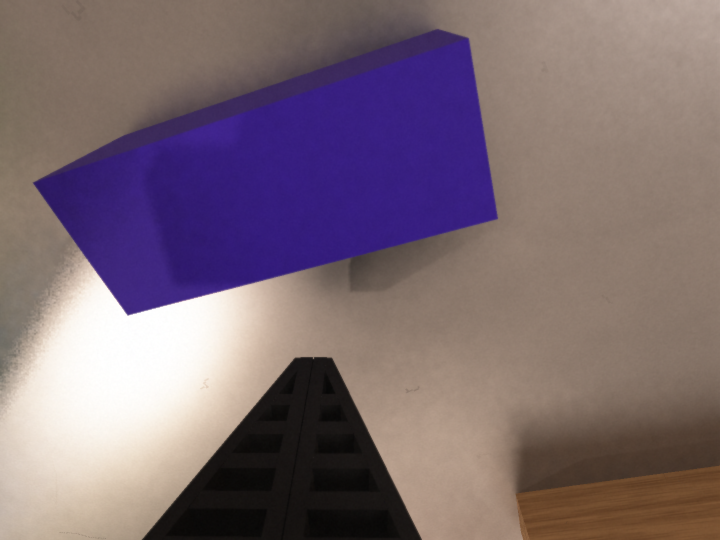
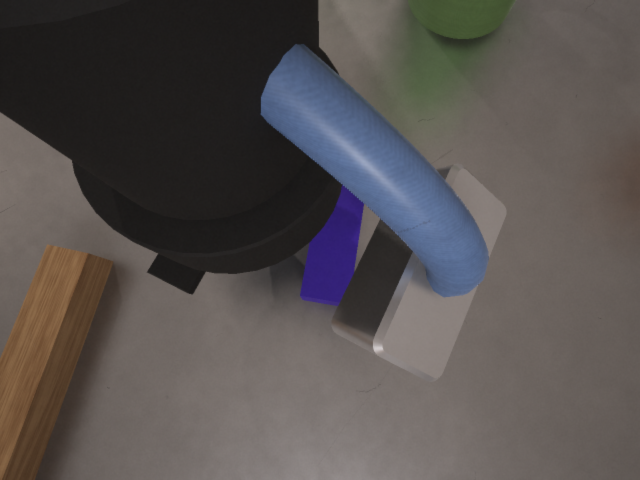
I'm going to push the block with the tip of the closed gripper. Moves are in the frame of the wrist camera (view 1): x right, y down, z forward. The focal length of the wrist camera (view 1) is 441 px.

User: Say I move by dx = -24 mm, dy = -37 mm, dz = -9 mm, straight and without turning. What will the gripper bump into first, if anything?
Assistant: The block

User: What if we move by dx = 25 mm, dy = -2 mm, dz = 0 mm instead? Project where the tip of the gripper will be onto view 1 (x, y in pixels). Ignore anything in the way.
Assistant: (434, 358)

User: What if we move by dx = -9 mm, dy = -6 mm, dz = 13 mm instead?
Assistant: (281, 333)

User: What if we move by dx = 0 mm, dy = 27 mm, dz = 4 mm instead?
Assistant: (316, 491)

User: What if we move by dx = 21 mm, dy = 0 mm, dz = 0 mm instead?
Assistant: (415, 369)

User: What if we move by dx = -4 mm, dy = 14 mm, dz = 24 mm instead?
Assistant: (308, 401)
